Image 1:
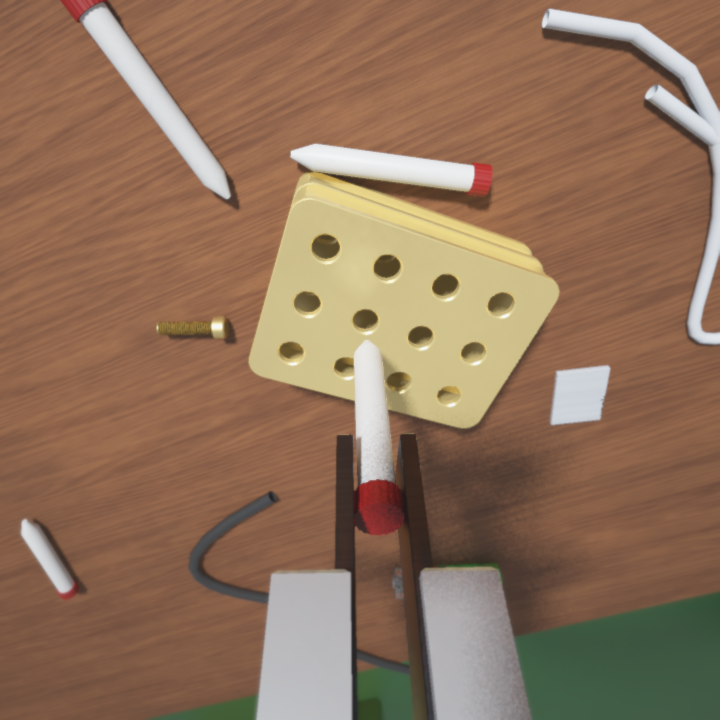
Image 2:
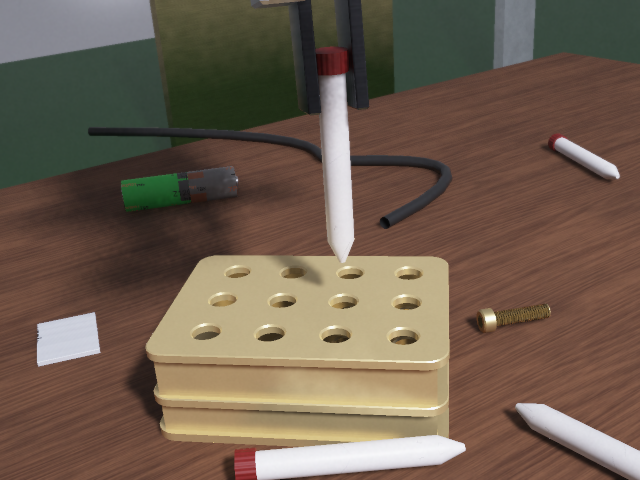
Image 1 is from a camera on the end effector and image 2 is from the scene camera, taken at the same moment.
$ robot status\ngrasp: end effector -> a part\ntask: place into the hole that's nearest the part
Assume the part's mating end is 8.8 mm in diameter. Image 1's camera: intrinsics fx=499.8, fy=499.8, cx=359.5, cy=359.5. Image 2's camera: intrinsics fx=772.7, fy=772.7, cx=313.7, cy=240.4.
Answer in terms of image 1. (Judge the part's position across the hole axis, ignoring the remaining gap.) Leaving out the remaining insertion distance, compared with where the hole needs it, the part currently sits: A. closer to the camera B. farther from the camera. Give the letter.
A
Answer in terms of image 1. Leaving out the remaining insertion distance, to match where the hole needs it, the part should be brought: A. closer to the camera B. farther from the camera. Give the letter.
B
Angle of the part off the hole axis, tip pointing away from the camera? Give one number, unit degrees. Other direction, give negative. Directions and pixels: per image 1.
0
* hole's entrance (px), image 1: [365, 321]
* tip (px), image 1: [367, 342]
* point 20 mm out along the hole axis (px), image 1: [367, 353]
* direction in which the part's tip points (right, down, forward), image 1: [-0.03, -0.57, 0.82]
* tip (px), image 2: [342, 261]
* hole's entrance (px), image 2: [343, 301]
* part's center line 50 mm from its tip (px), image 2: [333, 115]
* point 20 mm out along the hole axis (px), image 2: [340, 248]
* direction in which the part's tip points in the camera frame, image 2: [0.07, 0.91, 0.42]
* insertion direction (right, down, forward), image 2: [0.07, 0.91, 0.42]
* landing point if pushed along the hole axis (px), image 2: [344, 302]
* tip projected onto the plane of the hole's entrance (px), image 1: [365, 318]
